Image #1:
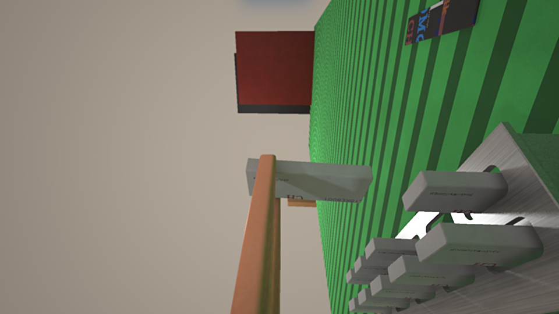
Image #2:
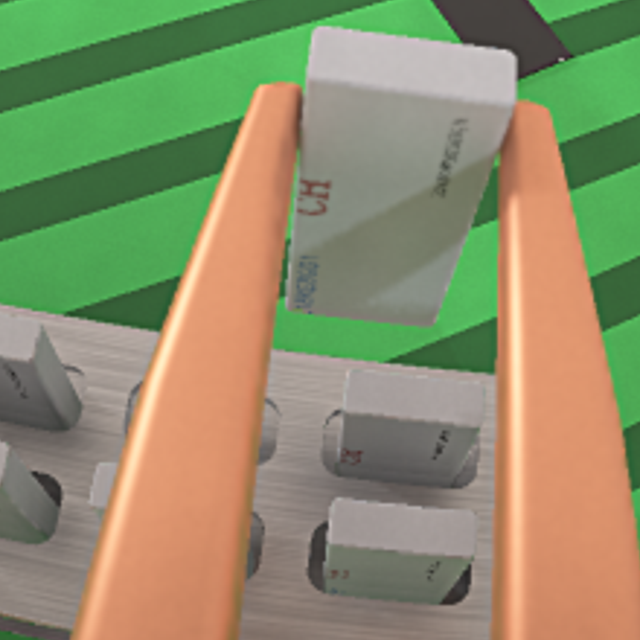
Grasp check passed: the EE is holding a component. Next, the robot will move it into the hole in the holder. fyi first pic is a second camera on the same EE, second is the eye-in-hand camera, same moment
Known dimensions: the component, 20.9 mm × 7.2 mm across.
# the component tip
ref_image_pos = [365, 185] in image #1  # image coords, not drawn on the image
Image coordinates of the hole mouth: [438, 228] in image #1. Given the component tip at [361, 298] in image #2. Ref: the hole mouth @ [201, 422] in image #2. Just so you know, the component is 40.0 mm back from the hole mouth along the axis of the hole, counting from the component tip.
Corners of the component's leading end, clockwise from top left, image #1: [370, 164], [373, 178], [360, 204], [358, 191]
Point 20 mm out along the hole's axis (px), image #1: [397, 227]
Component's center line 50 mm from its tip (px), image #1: [253, 178]
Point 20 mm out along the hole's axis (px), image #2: [190, 380]
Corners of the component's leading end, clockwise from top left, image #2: [290, 266], [437, 283], [435, 329], [284, 312]
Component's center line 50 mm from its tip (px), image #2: [411, 78]
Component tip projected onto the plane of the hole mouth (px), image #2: [349, 397]
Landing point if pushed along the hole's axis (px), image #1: [458, 188]
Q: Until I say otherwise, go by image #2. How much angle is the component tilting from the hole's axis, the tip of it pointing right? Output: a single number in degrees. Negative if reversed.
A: -3
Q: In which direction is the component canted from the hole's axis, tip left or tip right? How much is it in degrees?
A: Left, 3 deg
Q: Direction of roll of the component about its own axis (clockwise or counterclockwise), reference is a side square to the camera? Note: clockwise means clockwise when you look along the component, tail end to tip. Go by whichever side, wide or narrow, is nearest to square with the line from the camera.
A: Counterclockwise
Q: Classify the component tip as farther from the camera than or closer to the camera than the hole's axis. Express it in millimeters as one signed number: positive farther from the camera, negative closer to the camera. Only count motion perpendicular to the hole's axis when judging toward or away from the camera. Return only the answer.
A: 3.5
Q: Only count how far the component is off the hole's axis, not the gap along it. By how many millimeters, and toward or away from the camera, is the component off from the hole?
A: 3.5 mm away from the camera.
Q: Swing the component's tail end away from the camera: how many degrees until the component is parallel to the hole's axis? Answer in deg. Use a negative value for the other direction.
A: 0
